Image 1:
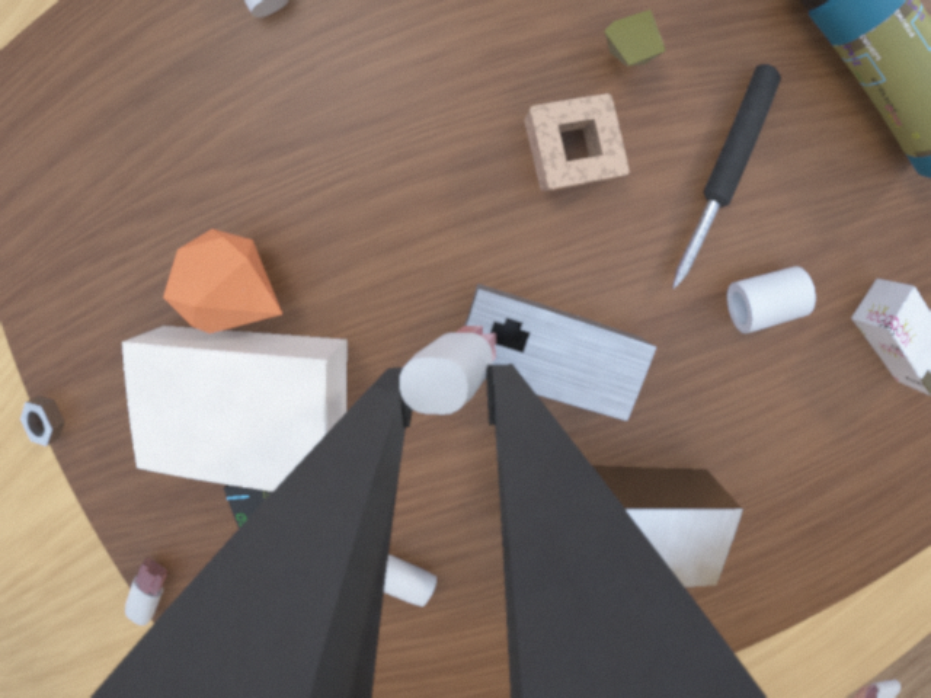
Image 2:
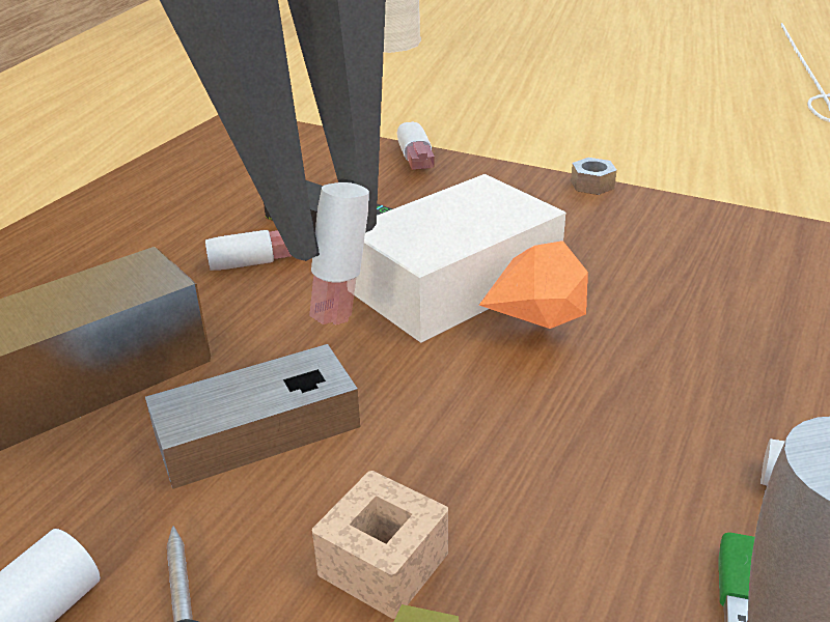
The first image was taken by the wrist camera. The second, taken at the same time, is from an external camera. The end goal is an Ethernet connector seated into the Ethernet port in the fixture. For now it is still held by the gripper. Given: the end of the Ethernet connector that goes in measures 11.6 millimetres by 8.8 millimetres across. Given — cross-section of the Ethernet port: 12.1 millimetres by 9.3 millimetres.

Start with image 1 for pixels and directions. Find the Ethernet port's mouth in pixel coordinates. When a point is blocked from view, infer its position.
[508, 337]
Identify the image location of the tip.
[474, 345]
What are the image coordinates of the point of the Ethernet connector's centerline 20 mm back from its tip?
[458, 361]
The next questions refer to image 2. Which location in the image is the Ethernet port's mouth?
[304, 380]
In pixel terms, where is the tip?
[330, 316]
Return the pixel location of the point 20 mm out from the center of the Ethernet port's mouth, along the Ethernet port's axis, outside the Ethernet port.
[298, 329]
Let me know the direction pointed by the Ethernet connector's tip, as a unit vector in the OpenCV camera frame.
[-0.15, 0.88, 0.45]
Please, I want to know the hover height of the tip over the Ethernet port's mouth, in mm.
20.7
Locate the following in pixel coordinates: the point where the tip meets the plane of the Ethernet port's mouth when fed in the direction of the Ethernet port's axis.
[335, 368]
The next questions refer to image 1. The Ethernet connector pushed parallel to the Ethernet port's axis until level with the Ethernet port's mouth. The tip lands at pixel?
[474, 330]
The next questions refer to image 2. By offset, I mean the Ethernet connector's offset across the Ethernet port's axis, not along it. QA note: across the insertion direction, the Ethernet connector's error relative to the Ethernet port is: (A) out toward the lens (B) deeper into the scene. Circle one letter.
B
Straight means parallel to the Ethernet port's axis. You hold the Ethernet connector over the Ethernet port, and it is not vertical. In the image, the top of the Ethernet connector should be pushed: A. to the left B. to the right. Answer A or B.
A
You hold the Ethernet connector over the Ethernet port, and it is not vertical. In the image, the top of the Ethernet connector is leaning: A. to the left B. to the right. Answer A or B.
B
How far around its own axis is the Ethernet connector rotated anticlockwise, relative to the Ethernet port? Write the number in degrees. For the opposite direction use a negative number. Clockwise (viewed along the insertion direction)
20
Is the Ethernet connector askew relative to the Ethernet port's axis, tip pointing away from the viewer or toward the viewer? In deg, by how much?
6° toward
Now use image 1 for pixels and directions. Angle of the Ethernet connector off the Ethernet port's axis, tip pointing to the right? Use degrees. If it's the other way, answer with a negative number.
12
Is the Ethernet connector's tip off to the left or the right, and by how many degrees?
The right, 12°
